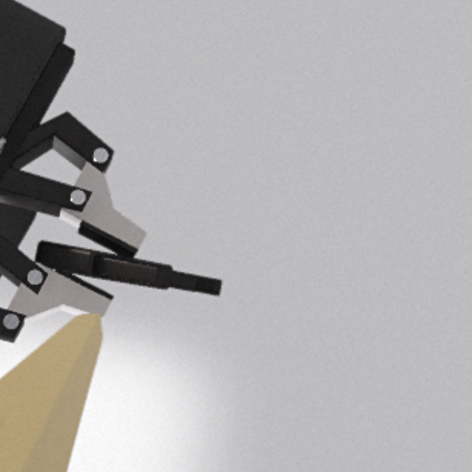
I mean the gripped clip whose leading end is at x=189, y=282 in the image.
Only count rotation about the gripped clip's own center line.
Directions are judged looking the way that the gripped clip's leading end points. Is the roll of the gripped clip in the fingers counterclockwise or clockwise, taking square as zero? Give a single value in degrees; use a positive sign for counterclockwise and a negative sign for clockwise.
-19

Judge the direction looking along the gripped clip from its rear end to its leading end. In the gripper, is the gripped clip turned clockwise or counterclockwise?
Clockwise
